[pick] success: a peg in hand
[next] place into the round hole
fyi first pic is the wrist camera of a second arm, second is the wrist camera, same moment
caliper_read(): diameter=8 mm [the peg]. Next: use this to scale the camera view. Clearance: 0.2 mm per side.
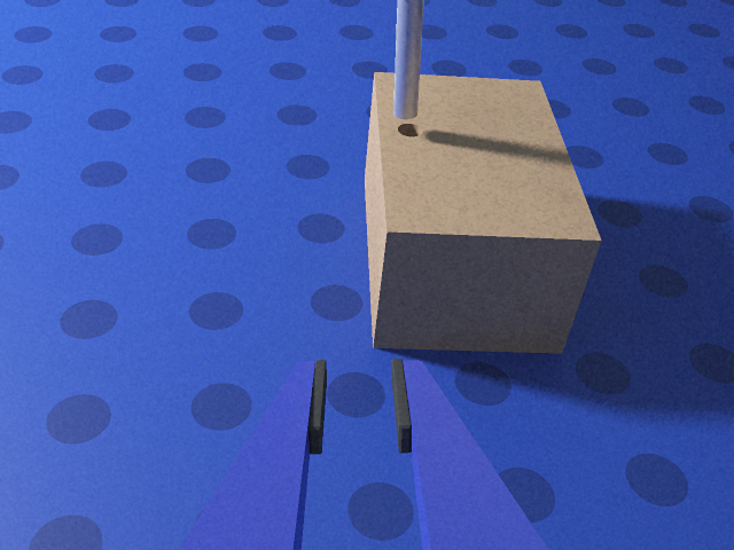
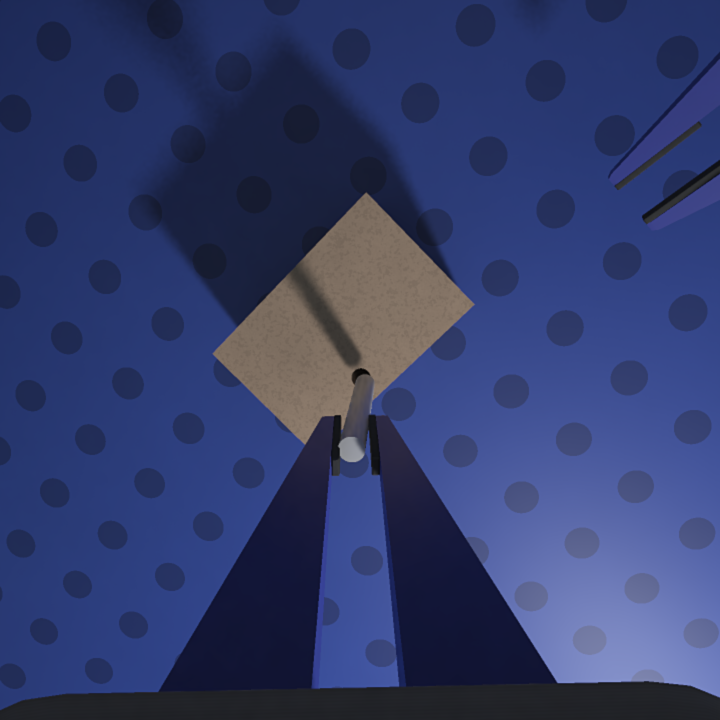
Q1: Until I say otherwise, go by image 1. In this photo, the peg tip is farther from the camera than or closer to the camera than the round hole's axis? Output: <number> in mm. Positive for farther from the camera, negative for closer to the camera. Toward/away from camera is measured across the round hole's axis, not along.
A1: -1.2
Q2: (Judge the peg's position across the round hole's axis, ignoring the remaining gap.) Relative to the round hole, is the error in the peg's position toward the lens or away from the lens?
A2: Toward the lens
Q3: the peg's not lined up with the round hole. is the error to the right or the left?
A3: to the left
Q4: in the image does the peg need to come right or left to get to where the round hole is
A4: right
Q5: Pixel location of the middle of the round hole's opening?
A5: [409, 130]
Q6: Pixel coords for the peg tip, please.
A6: [405, 113]
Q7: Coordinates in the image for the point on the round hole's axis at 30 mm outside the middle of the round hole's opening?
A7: [420, 48]
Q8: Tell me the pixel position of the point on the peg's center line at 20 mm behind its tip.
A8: [408, 57]
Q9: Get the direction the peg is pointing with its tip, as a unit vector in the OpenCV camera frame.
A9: [-0.01, 0.77, 0.64]
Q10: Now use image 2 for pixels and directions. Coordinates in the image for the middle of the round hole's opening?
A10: [361, 377]
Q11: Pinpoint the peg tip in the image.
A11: [365, 383]
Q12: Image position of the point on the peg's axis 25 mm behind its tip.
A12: [361, 403]
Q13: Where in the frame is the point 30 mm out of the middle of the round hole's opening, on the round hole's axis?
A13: [354, 394]
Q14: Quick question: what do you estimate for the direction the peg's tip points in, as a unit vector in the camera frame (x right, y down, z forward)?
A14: [0.07, -0.24, 0.97]
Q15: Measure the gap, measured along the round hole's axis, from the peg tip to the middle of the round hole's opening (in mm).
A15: 6.8
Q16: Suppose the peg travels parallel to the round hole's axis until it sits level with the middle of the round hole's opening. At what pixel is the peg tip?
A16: [366, 380]
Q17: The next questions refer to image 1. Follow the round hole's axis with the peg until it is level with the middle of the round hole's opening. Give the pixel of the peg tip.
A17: [403, 131]
